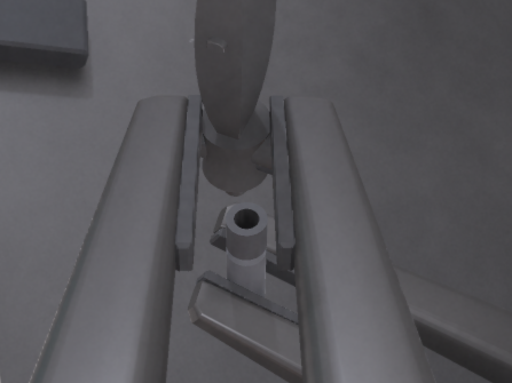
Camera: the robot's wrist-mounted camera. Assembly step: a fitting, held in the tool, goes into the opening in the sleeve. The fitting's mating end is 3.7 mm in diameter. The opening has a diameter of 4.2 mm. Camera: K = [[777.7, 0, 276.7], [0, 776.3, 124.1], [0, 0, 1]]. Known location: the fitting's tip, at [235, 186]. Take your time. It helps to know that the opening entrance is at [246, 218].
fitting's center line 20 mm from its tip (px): [236, 100]
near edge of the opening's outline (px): [246, 229]
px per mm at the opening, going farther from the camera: 4.8
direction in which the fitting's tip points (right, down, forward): [-0.04, 0.63, 0.78]
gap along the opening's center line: 11.6 mm
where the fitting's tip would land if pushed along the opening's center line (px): [235, 233]
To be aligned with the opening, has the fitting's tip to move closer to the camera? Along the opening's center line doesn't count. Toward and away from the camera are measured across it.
no
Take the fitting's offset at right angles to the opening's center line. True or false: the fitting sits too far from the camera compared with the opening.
False
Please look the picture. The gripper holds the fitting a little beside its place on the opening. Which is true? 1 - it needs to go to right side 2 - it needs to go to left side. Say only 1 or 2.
1
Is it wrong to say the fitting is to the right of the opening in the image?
Yes
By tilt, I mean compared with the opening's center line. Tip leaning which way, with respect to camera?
Away from the camera.
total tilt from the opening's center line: 6°
